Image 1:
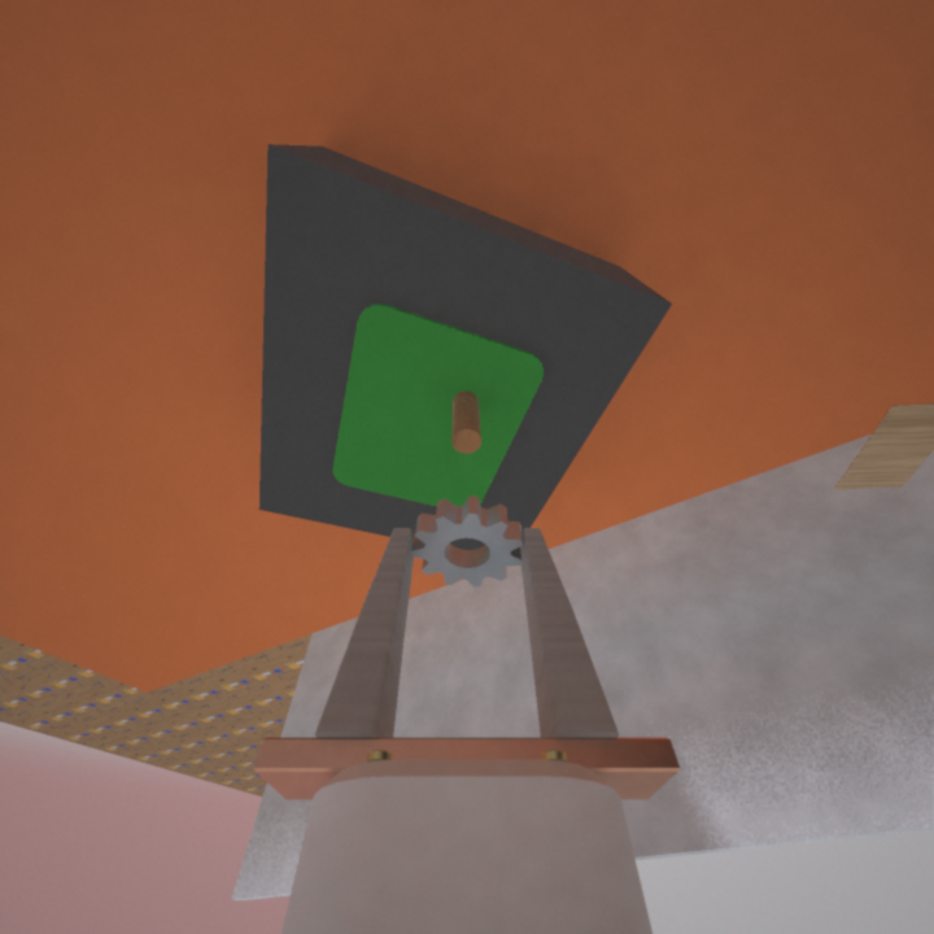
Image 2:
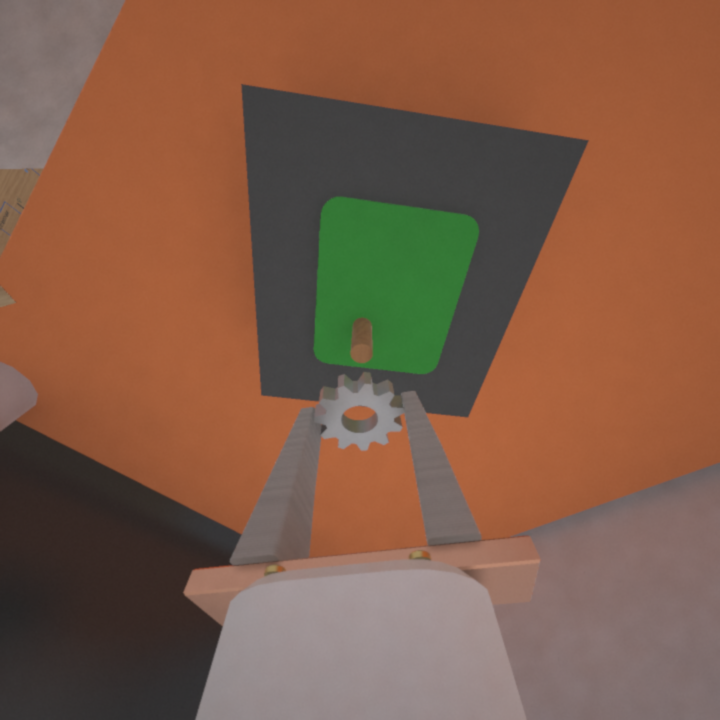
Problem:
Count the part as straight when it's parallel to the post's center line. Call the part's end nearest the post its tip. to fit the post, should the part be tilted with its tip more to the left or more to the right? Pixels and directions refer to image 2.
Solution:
right
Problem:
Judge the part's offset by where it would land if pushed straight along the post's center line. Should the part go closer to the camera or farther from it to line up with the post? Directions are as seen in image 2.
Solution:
Farther
